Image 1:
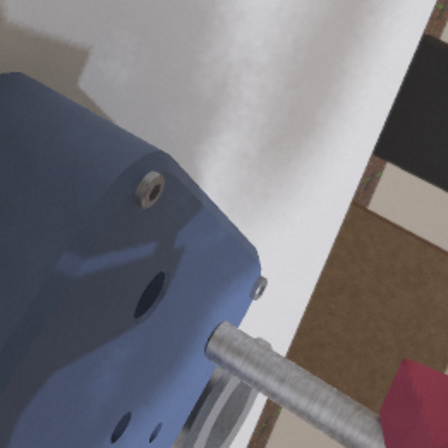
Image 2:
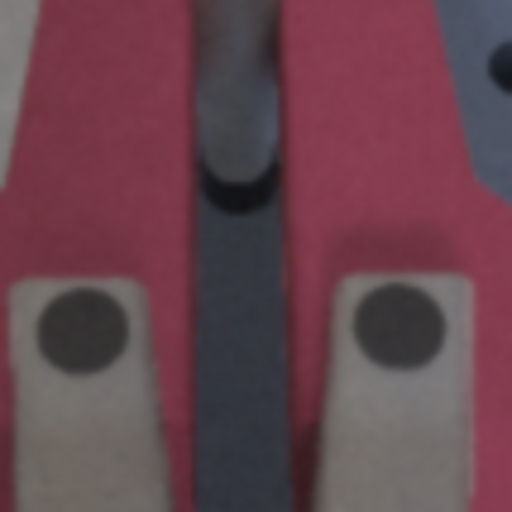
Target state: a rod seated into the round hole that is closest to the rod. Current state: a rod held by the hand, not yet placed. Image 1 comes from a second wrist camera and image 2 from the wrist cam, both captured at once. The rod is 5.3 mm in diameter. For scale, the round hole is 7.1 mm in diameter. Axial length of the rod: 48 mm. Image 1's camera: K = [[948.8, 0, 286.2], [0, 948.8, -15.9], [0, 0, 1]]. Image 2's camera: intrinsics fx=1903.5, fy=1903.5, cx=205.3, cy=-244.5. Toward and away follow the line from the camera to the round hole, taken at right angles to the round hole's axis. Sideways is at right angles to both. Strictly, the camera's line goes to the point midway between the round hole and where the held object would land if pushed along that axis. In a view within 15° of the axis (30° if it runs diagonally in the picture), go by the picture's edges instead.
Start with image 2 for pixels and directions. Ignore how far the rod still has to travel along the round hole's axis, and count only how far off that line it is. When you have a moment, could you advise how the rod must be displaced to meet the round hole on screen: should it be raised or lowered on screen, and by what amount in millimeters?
Raised, 0.7 mm
